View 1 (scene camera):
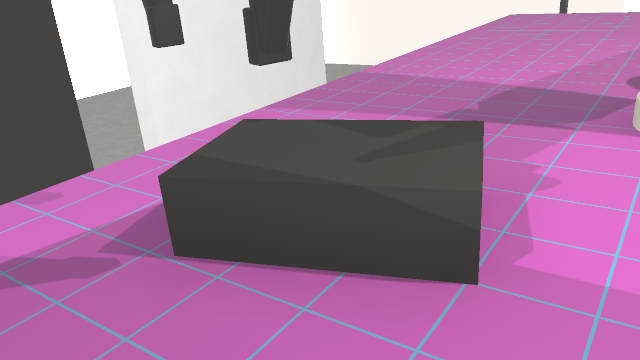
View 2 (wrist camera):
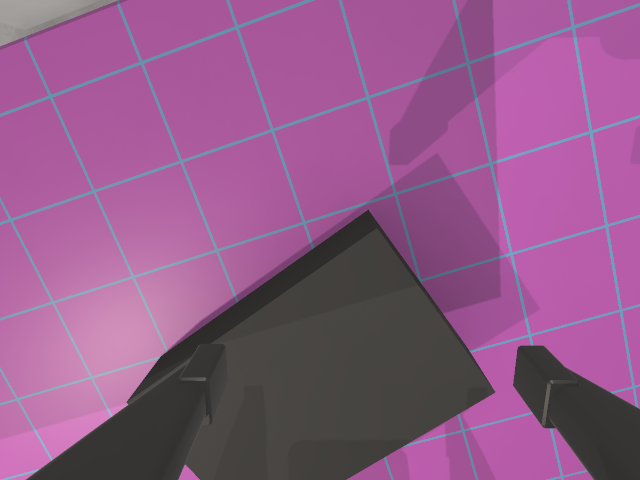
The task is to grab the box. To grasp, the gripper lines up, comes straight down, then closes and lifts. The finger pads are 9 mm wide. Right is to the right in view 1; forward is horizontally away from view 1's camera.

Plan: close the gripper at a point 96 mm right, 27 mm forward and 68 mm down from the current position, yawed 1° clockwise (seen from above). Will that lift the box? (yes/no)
no
